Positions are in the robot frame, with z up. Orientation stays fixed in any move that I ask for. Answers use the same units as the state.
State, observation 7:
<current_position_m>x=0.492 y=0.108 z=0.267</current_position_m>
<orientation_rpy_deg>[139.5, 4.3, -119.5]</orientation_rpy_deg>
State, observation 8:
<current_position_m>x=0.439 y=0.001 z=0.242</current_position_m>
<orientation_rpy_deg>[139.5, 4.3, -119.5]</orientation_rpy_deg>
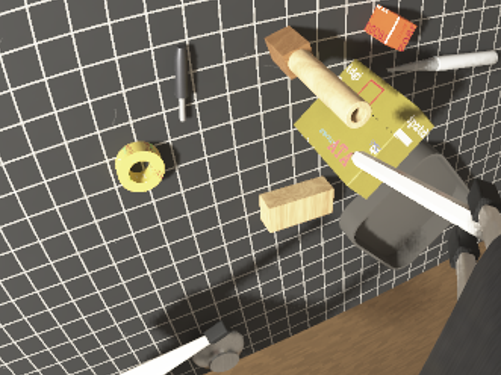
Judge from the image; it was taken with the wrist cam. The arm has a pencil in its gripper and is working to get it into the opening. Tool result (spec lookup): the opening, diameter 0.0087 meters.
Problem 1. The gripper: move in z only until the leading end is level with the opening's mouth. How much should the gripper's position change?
x=0.000 y=0.000 z=-0.010
